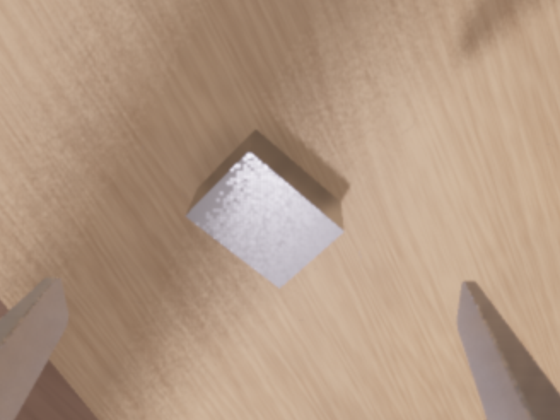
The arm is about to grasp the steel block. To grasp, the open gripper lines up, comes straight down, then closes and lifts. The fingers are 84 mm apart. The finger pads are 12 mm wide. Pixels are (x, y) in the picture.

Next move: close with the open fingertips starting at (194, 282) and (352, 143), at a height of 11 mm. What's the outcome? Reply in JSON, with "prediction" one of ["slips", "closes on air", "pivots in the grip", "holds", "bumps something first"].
{"prediction": "holds"}
